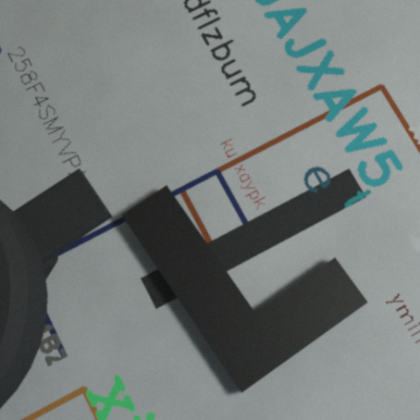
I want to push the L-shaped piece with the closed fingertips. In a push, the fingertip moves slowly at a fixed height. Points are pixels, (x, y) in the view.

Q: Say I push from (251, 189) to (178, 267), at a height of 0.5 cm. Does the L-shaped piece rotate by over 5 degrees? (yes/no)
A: yes
